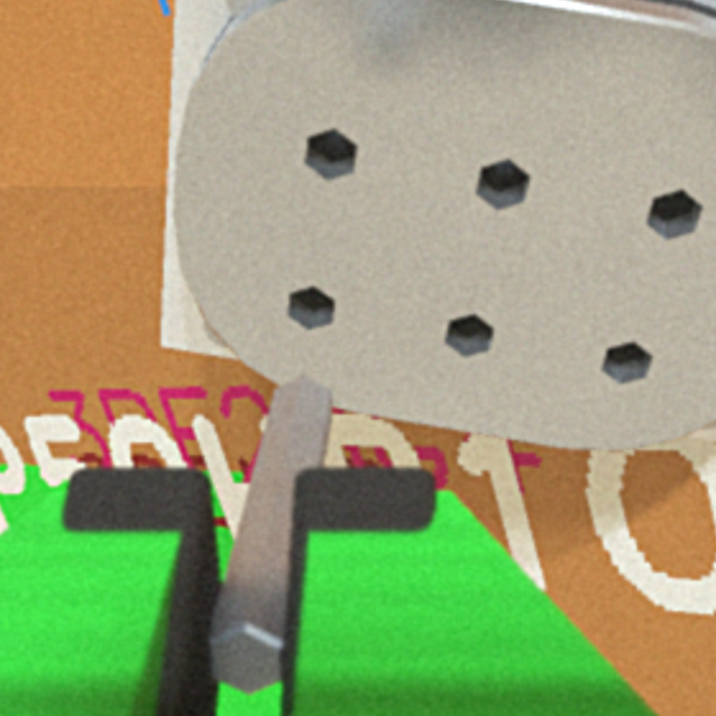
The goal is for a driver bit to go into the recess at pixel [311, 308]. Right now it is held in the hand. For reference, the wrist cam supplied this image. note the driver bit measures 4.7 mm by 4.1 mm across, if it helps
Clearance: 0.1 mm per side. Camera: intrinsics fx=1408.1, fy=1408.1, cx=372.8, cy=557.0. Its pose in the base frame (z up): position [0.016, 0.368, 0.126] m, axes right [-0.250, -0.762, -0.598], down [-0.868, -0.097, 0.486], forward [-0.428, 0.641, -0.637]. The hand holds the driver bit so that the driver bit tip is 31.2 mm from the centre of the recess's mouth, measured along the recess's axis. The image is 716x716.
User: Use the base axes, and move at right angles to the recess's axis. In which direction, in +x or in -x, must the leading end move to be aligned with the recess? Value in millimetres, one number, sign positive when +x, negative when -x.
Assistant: -10.0
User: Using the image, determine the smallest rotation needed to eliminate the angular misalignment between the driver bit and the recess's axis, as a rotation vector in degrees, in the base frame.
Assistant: [-5, -8, -6]
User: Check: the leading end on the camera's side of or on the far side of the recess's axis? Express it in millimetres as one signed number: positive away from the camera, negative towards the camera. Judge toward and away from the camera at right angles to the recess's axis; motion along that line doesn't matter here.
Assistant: -12.5
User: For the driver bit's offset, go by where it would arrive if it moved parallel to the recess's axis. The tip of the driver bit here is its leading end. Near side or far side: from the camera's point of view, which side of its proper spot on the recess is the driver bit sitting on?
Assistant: Near side
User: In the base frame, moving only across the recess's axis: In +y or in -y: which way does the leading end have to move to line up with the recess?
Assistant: +y
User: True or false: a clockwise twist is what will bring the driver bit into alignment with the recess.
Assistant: True
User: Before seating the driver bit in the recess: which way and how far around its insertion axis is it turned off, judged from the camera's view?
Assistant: counterclockwise 8°
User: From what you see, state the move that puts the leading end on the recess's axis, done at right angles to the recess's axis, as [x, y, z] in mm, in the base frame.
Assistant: [-10.0, 7.5, 1.2]
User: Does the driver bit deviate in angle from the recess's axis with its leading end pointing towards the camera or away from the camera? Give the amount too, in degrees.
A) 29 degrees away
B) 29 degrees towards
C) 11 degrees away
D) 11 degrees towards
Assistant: C
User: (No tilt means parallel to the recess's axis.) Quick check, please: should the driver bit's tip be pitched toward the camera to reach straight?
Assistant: Yes
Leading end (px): (304, 403)
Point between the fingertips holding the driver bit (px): (258, 551)
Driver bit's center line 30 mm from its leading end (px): (251, 640)
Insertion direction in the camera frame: [0.10, -0.67, 0.73]
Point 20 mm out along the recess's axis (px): (280, 437)
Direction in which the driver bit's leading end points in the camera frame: [0.05, -0.52, 0.85]
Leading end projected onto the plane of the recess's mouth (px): (351, 195)
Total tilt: 11 degrees
